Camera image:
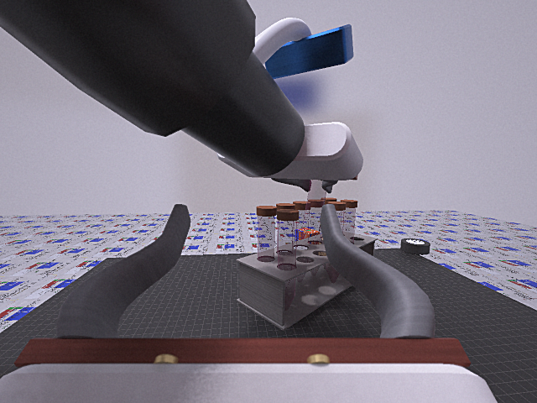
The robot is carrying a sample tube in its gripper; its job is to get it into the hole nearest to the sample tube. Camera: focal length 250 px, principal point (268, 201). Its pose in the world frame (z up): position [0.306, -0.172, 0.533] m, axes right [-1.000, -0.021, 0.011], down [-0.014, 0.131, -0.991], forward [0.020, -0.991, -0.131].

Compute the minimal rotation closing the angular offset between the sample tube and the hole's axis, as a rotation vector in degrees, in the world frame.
[4, 7, 0]

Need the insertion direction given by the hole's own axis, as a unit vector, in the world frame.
[0.00, 0.00, -1.00]

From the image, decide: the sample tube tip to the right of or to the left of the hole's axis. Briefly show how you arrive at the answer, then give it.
Leading end at (307, 245), hole at (305, 259)
Gap along the axis ≈ 16.1 mm
Pushed straight in, it lands at (307, 259)
Its miss has a component of 2.2 px right
Scale that way ≈ 0.92 px/mm
Offset = 2.2 / 0.92 = 2.4 mm
Answer: Right

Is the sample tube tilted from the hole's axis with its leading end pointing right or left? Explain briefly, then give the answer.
Leading end at (307, 245)
50 mm back along its center line: (315, 200)
If it were straight, that would be at (309, 199)
The difference has a component of 6.4 px right
At about 0.96 px/mm, that's 6.4 / 0.96 = 6.7 mm
Its top leans asin(6.7 / 50) = 8° that way, so its leading end points left
Answer: Left
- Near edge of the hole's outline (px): (305, 262)
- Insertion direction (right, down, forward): [-0.01, 0.99, 0.13]
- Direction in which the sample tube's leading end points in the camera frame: [-0.14, 0.97, 0.20]
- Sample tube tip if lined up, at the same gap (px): (305, 245)
